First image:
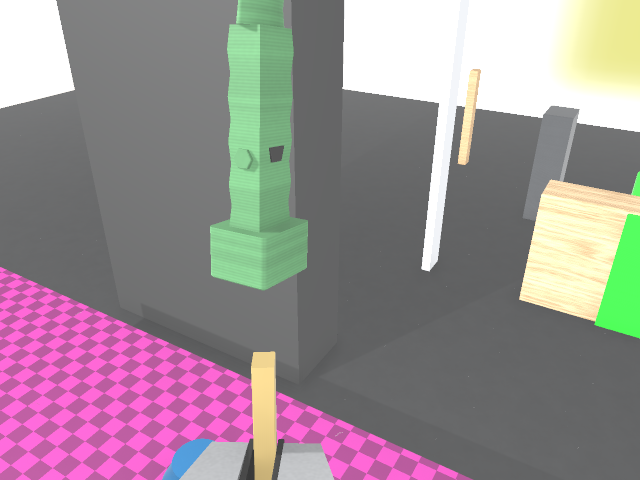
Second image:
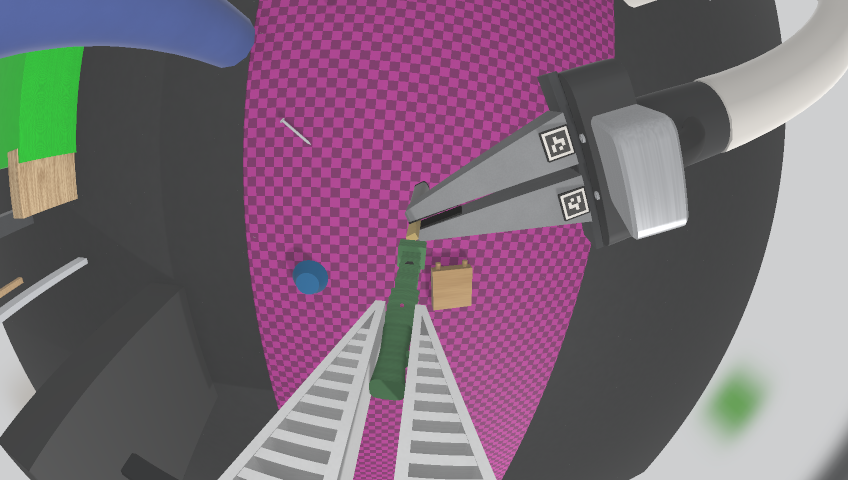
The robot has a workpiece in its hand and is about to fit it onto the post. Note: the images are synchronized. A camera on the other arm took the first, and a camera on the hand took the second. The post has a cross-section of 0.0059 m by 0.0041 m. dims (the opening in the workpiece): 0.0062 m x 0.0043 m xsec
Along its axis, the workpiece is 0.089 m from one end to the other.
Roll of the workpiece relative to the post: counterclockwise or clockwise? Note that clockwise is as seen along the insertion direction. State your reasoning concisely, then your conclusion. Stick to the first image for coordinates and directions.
Across its leading end, its midline runs from (234, 265) to (287, 279)
Matched to the post, that would run from (227, 271) to (293, 273)
So it's rolled about 33° clockwise
=> clockwise
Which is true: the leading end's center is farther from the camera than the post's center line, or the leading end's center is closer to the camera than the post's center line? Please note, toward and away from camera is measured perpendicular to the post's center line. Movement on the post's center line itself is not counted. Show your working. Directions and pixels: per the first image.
The first image: leading end at (260, 272), post at (263, 359)
The second image: leading end at (412, 250), post at (412, 238)
Let g be the gap along the axis, d the offset away from the first image's camera, and s the offset to the right in the first image
s ≈ -0.2 mm
In the first image it looks 14.5 mm out along the axis: 0.88 g + 0.48 d = 14.5
In the second image it looks 1.5 mm across the axis (right is positive): -0.73 d - 0.68 s = 1.5
Solving: g = 17.5 mm, d = -1.9 mm
=> closer
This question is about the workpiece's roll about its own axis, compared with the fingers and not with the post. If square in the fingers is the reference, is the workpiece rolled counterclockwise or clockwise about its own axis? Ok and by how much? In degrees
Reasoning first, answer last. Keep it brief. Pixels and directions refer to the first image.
Across its leading end, its midline runs from (234, 265) to (287, 279)
Square in the fingers, that would run from (234, 265) to (287, 279)
So it's rolled about 0°
=> 0°
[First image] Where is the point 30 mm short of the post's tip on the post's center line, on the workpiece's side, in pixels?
(259, 198)
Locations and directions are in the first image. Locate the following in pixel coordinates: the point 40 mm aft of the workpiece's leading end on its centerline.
(261, 20)
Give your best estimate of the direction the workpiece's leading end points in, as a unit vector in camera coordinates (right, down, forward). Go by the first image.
[-0.04, 0.96, 0.29]
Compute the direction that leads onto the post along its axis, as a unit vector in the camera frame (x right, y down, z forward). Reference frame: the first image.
[-0.01, 0.96, 0.28]
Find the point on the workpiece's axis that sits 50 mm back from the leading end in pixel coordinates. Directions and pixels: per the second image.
(402, 306)
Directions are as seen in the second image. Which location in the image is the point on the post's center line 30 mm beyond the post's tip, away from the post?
(407, 263)
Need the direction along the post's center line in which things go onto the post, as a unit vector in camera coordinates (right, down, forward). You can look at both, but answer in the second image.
[0.04, -0.40, 0.92]
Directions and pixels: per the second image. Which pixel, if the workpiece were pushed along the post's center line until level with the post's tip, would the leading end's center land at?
(415, 236)
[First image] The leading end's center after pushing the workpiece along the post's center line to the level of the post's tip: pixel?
(262, 364)
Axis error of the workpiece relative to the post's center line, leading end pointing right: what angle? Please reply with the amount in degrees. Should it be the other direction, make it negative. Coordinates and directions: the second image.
0
